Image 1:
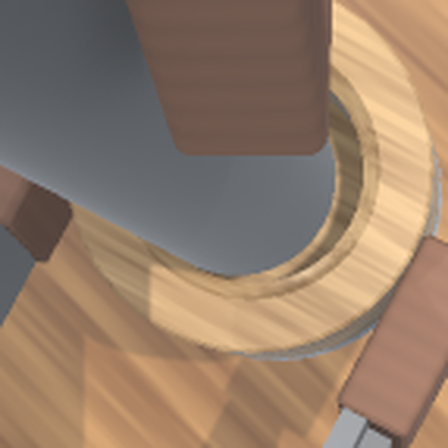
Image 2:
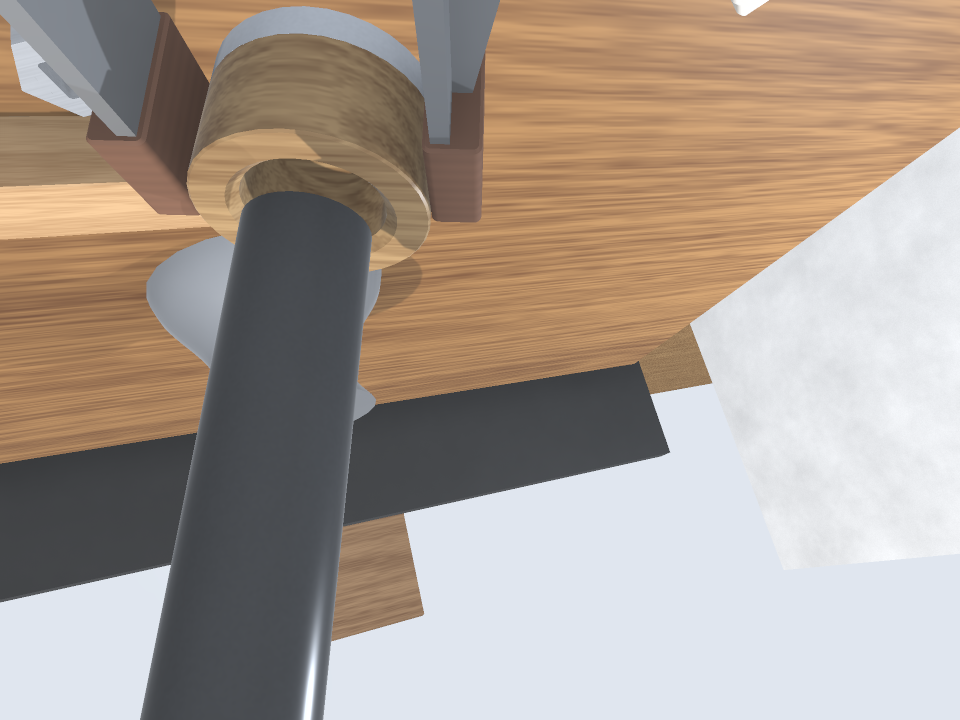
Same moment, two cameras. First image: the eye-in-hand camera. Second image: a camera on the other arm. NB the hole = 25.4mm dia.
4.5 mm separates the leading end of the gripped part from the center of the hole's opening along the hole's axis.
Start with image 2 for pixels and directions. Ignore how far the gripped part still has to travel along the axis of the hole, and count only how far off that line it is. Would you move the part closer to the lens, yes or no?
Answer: No
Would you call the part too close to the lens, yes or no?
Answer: Yes
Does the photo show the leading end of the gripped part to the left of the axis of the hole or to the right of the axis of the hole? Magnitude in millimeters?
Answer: left, 1 mm
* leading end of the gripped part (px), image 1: (236, 175)
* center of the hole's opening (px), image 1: (249, 167)
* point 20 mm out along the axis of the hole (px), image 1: (222, 141)
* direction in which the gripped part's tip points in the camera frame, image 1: [0.02, -0.10, 0.99]
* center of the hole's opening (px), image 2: (313, 215)
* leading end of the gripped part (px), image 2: (307, 231)
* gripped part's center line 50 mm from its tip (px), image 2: (262, 532)
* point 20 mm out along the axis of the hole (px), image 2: (298, 317)
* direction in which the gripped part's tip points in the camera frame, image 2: [0.02, -0.92, 0.38]
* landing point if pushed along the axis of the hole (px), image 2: (311, 209)
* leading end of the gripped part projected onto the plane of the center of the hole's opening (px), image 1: (242, 180)
